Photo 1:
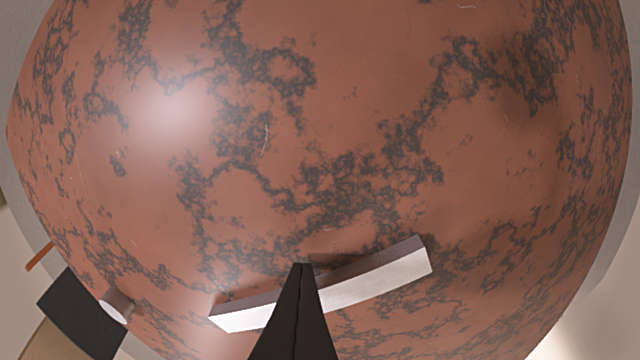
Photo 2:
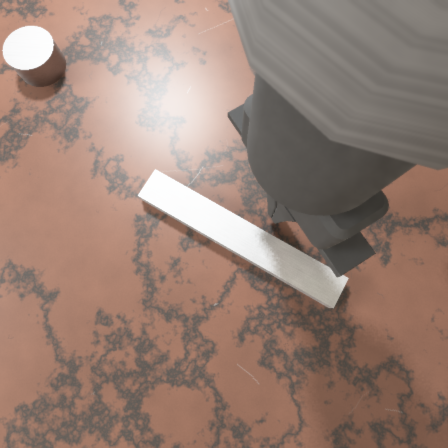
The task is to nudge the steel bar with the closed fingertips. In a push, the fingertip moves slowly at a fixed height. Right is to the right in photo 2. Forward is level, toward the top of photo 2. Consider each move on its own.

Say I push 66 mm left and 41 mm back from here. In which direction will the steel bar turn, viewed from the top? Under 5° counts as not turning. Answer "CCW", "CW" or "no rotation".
CW

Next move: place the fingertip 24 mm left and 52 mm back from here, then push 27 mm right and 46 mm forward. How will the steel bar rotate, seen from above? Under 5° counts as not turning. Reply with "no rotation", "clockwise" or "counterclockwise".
counterclockwise

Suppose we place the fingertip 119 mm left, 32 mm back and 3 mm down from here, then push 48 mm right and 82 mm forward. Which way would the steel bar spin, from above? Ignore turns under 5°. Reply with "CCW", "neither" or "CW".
CW

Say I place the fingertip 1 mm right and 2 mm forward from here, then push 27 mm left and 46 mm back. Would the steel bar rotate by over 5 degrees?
Yes

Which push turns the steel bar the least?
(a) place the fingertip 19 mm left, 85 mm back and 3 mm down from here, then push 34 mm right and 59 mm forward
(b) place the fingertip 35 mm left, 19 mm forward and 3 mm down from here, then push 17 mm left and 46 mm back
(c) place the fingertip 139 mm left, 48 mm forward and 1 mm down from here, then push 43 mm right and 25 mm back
(c)

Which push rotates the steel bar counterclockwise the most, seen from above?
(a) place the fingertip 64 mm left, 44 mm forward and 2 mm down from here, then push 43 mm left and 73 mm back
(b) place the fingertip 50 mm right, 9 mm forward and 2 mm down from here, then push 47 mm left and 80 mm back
(a)

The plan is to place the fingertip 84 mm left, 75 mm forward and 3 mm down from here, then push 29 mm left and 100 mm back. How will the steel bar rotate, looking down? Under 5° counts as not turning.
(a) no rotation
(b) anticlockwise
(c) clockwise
b

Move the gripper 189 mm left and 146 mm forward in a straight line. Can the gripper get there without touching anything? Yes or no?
No

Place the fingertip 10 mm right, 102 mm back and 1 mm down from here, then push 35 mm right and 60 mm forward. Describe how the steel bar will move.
It slides, and turns counterclockwise by about 20° (seen from above).
